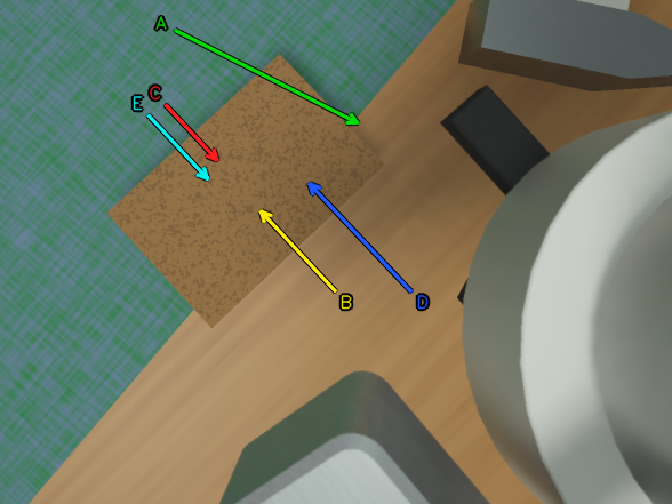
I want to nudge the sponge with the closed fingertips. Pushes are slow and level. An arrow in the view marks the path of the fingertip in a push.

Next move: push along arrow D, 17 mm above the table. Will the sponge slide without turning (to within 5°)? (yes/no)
no
